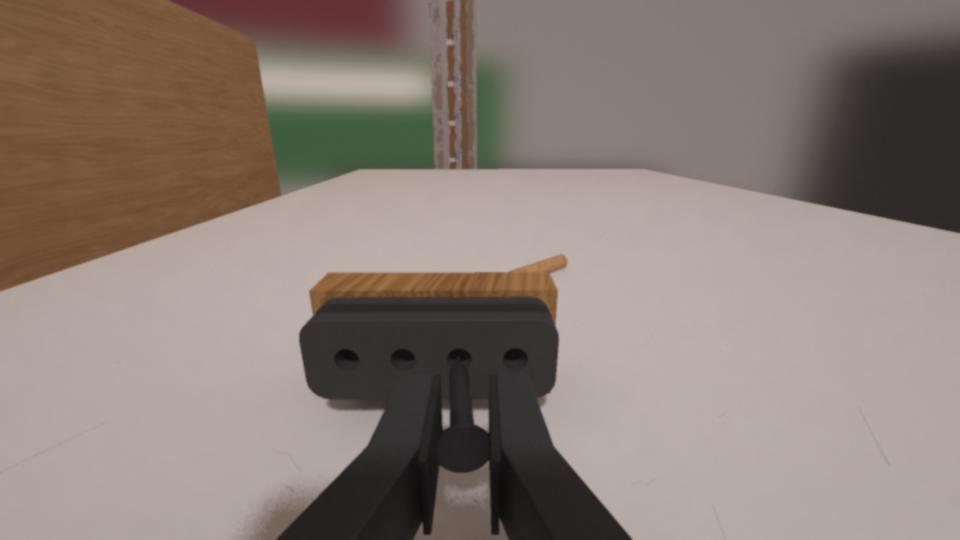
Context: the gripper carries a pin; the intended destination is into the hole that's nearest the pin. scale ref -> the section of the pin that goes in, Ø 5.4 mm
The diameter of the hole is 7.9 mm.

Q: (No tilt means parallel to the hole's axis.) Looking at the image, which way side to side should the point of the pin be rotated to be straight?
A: Right
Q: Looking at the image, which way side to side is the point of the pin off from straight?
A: Left
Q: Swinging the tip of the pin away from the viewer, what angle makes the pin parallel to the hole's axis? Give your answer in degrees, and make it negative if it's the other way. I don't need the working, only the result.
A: -1
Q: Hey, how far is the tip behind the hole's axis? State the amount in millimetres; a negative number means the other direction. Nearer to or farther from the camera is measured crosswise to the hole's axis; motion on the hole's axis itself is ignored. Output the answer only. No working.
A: -5.9
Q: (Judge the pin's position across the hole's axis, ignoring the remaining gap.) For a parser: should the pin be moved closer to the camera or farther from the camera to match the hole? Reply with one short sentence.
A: It should be moved farther from the camera.
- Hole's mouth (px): (459, 359)
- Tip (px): (457, 357)
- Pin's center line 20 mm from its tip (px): (460, 403)
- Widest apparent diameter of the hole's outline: 25 px
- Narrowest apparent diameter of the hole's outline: 22 px
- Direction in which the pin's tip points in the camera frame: [-0.09, -0.33, 0.94]
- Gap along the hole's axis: 8.3 mm
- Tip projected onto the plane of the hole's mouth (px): (459, 342)
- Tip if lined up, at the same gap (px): (458, 375)
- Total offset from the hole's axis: 5.9 mm
